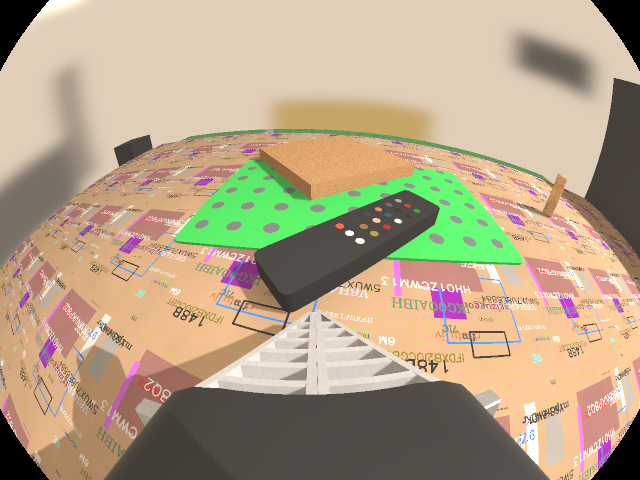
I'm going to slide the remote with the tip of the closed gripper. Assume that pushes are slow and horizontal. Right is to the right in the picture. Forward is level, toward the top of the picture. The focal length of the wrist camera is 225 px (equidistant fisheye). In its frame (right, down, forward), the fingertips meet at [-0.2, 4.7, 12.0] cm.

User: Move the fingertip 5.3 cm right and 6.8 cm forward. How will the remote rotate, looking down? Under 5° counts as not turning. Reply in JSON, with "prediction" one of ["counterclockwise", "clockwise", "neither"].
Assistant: {"prediction": "neither"}

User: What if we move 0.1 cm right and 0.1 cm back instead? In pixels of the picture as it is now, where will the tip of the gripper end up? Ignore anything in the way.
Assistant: [316, 324]

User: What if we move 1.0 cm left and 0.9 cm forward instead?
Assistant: [299, 309]
